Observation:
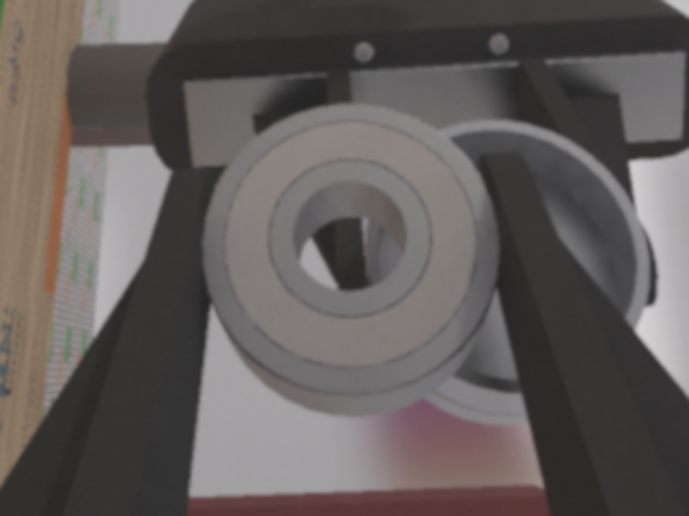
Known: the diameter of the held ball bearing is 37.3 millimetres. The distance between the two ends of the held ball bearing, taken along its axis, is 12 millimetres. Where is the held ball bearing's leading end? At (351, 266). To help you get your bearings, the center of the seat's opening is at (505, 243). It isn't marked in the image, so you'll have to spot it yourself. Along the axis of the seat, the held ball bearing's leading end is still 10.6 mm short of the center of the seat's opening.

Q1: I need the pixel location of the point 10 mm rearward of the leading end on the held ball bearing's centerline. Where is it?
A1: (350, 239)
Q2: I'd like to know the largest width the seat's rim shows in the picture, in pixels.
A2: 268
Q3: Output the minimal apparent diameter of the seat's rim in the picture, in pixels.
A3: 238
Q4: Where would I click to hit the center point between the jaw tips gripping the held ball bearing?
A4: (346, 181)
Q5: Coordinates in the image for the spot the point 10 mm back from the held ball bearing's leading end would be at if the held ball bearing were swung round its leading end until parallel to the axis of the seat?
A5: (350, 239)
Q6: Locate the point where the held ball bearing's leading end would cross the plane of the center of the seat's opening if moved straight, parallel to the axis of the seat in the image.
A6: (353, 291)
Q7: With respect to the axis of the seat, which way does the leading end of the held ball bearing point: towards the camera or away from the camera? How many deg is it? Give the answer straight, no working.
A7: 0°
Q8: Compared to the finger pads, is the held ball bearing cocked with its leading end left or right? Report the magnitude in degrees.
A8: 0°
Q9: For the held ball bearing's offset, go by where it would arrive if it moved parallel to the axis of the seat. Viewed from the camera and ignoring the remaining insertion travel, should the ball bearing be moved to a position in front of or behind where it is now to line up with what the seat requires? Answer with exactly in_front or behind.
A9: behind
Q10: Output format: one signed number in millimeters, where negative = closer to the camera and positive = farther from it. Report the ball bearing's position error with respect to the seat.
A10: -12
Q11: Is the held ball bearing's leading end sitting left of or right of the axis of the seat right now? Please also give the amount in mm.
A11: 21 mm left
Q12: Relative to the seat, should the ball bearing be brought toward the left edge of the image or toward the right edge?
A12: It should be brought toward the right edge.
